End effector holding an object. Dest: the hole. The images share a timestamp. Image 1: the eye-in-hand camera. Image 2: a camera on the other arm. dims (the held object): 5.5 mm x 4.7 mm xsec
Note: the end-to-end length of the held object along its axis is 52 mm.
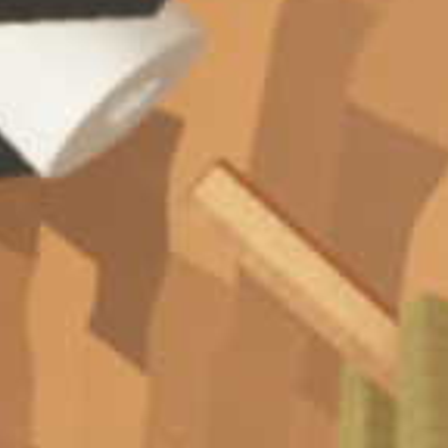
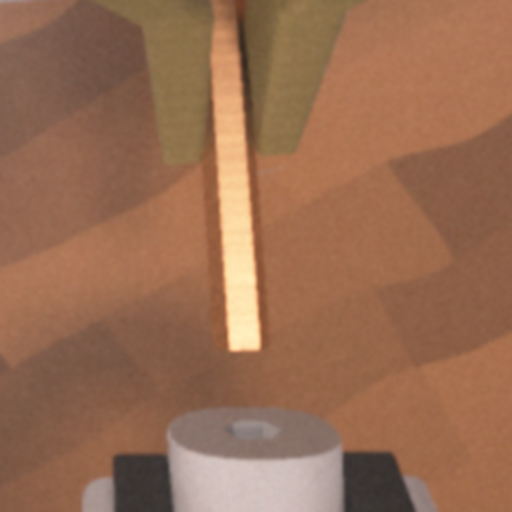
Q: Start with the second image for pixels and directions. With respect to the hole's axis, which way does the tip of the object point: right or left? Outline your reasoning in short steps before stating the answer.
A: Tip at (241, 349)
30 mm back along its center line: (221, 41)
If it were straight, that would be at (231, 37)
The difference has a component of 11.1 px left
At about 10.11 px/mm, that's 11.1 / 10.11 = 1.1 mm
Its back end leans asin(1.1 / 30) = 2° that way, so its tip points right
Answer: Right

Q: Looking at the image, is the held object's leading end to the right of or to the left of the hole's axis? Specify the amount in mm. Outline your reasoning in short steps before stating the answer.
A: Tip at (241, 349), hole at (251, 430)
Gap along the axis ≈ 7.8 mm
Pushed straight in, it lands at (244, 432)
Its miss has a component of 7.4 px left
Scale that way ≈ 10.56 px/mm
Offset = 7.4 / 10.56 = 0.7 mm
Answer: Left, 0.7 mm

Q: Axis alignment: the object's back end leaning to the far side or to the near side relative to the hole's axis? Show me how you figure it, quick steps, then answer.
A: If it were straight, the object would be seen about 76° from end-on
It's seen about 83° from end-on
Its back end leans 83 - 76 = 7° to the far side, so its tip points to the near side
Answer: Far side

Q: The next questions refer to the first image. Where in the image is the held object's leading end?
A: (198, 180)

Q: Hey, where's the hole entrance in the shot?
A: (130, 104)

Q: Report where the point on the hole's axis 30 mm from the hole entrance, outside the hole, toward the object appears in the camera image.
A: (390, 390)

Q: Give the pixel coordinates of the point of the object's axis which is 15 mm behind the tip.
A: (344, 309)

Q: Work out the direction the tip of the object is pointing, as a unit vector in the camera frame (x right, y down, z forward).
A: [-0.73, -0.65, -0.22]

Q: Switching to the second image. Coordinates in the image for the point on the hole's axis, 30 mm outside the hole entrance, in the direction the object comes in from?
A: (241, 117)

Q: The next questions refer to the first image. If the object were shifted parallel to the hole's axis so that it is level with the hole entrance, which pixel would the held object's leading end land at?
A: (127, 102)

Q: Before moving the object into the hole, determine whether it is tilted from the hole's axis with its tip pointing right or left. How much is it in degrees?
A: Left, 6 deg

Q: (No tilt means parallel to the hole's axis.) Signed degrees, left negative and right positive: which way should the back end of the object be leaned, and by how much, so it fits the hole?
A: -6°
